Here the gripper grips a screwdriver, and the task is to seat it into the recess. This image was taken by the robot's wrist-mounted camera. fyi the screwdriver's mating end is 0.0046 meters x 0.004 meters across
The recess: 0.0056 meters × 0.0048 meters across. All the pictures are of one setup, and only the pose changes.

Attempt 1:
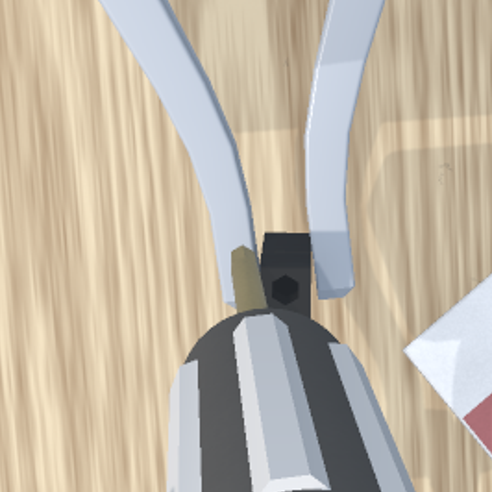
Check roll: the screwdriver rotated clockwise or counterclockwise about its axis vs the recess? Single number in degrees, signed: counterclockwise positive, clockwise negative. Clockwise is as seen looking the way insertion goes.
0

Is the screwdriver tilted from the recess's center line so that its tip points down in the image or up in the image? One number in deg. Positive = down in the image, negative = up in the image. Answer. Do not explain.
1

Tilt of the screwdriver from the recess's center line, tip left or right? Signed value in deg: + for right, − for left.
-5

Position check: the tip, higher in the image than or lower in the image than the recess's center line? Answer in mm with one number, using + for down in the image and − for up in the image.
-6.5

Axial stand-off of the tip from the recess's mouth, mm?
3.1 mm

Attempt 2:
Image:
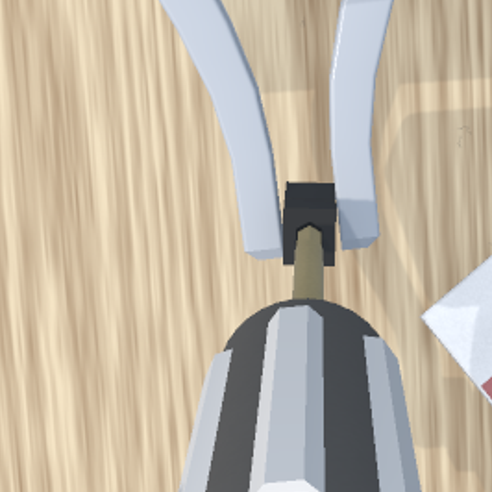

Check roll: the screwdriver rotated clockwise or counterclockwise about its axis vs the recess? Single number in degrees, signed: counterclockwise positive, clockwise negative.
0

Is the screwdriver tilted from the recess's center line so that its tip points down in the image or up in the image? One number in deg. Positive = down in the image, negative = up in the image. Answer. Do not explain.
0

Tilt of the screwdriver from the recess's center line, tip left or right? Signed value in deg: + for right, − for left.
0

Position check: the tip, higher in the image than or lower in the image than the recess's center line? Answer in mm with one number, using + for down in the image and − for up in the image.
0.0

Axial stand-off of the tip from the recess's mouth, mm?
Hard to tell when looking along the axis: roughly 0 to 8 mm. A look from the side would settle it.

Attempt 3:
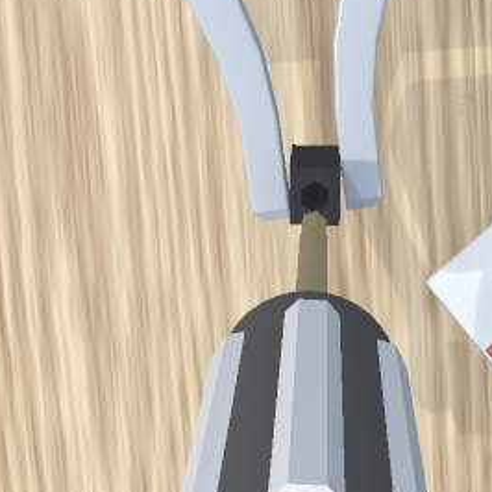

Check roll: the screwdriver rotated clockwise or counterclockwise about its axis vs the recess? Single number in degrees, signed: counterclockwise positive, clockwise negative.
-10

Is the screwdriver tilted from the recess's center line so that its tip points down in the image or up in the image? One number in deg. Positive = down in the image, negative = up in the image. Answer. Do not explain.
-1

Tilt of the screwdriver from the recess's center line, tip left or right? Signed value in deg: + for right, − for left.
0

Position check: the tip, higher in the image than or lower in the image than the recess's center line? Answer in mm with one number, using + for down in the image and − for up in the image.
2.1

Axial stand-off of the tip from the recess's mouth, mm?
Hard to tell when looking along the axis: roughly 0 to 18 mm. A look from the side would settle it.

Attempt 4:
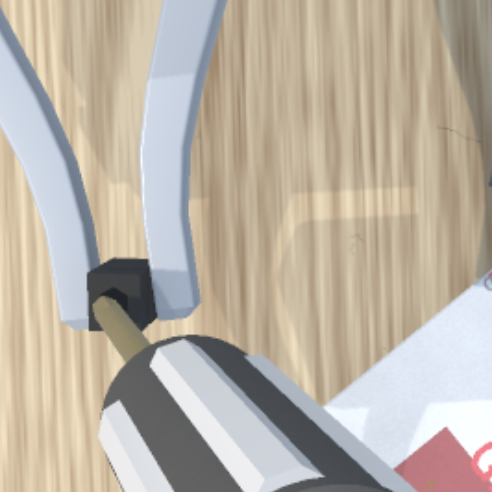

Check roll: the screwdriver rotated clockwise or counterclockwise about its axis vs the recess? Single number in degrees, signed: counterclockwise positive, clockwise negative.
10

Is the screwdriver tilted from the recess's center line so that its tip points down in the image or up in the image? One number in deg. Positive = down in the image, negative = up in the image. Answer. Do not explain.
-2

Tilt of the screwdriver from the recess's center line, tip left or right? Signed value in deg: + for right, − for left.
-20

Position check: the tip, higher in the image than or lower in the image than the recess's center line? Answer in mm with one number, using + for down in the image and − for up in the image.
0.8

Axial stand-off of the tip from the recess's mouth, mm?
Hard to tell when looking along the axis: roughly 0 to 8 mm. A look from the side would settle it.

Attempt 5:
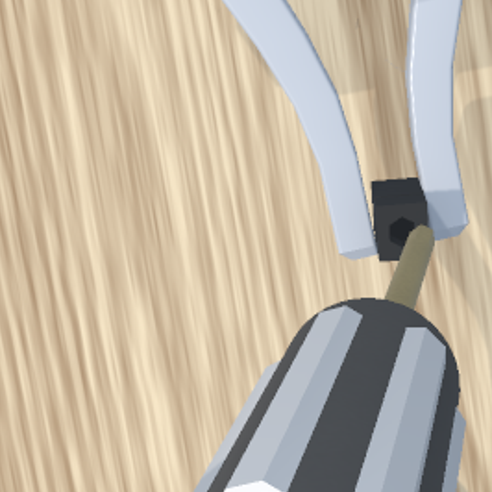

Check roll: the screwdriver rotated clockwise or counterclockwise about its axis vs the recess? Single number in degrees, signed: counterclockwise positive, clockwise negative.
5

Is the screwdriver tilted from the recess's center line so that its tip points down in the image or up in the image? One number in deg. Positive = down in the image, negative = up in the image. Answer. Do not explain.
0

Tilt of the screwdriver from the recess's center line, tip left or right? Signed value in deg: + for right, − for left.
9

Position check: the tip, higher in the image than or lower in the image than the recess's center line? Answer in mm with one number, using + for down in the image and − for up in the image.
-1.1

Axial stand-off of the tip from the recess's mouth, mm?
Hard to tell when looking along the axis: roughly 0 to 16 mm. A look from the side would settle it.

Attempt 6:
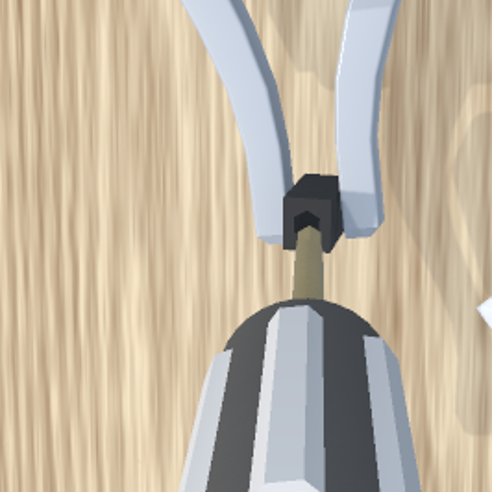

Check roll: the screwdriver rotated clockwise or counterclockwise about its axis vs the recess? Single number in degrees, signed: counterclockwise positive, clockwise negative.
0

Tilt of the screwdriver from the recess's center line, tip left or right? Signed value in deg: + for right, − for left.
-10

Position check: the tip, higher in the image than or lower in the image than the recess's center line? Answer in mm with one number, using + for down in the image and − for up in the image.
-2.4

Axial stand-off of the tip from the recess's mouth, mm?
20.1 mm

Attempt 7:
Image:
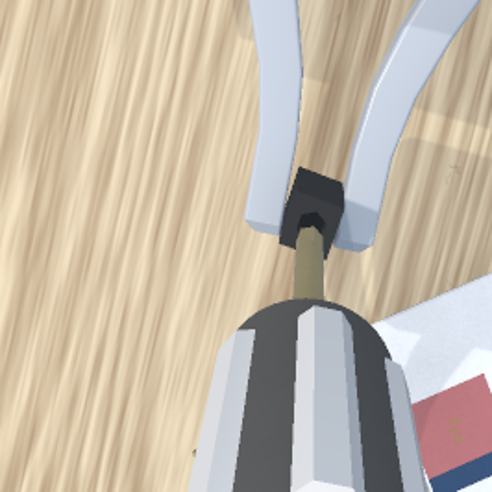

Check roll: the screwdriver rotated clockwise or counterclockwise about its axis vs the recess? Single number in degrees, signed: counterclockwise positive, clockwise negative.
0

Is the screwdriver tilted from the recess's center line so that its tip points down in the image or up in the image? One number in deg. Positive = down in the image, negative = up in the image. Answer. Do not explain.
1

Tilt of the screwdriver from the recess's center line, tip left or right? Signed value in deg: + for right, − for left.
0

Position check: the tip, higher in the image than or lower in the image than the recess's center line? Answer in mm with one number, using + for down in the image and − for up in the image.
-0.2

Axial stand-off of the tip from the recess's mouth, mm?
Hard to tell when looking along the axis: roughly 0 to 17 mm. A look from the side would settle it.

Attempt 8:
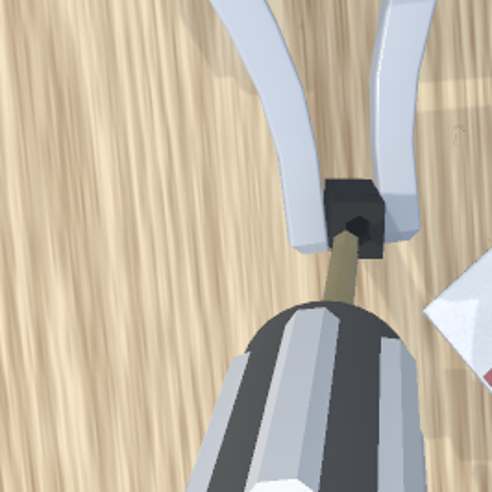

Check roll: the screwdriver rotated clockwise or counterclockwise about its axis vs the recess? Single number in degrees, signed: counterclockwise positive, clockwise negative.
1

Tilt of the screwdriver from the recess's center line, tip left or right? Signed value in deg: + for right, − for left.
7

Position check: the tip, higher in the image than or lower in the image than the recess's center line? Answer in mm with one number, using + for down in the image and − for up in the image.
0.1

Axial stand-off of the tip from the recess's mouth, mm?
Hard to tell when looking along the axis: roughly 0 to 16 mm. A look from the side would settle it.
